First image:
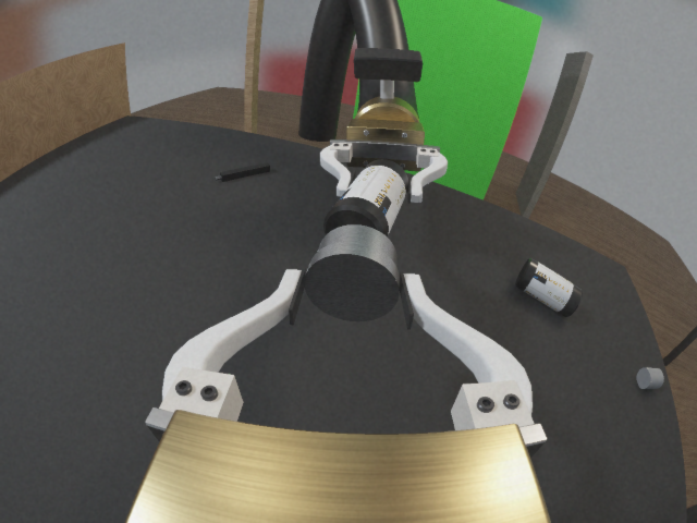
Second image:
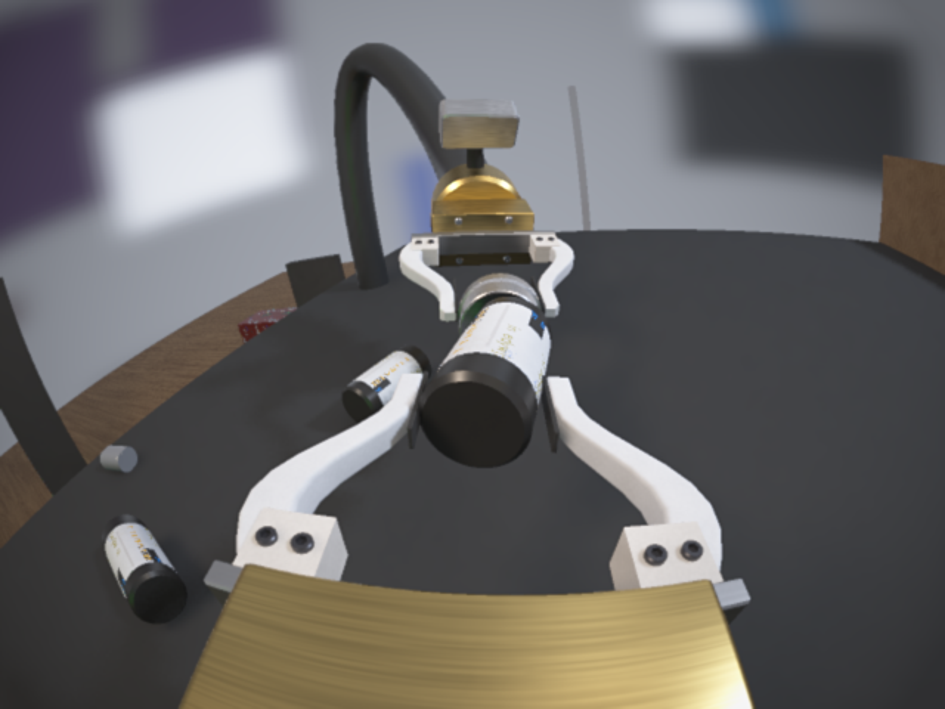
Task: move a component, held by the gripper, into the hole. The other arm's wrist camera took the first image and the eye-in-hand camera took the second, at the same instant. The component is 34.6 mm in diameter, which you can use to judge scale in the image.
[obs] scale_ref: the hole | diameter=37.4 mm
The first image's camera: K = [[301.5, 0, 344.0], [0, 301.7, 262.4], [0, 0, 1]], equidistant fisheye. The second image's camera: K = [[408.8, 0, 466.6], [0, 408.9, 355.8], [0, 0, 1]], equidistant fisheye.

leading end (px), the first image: (351, 235)
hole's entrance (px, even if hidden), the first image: (357, 257)
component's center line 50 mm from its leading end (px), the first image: (377, 193)
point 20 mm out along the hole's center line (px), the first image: (361, 234)
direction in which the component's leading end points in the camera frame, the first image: [-0.36, 0.62, -0.70]
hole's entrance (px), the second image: (500, 331)
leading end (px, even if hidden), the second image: (512, 332)
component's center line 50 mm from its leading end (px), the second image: (487, 390)
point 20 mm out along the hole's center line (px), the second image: (502, 349)
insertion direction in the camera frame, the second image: [0.05, -0.45, 0.89]
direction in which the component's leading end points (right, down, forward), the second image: [0.26, -0.43, 0.87]
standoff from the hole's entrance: 12 mm
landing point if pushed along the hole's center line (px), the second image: (511, 322)
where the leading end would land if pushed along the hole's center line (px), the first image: (348, 249)
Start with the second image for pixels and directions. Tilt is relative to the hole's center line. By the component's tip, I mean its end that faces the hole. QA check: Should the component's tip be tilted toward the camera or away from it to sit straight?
The tip should be tilted 2° toward the camera.
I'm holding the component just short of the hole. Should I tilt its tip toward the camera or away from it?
Toward the camera.
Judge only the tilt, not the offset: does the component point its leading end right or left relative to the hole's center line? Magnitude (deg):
right, 12 deg
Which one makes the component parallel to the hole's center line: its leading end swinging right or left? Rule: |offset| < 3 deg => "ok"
left
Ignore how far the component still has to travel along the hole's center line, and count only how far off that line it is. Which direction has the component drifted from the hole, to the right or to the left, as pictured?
It has drifted to the right.
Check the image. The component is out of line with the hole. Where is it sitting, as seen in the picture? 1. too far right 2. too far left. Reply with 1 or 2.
1
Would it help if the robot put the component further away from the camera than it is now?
Yes
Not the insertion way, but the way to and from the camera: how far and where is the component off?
4 mm too close to the camera
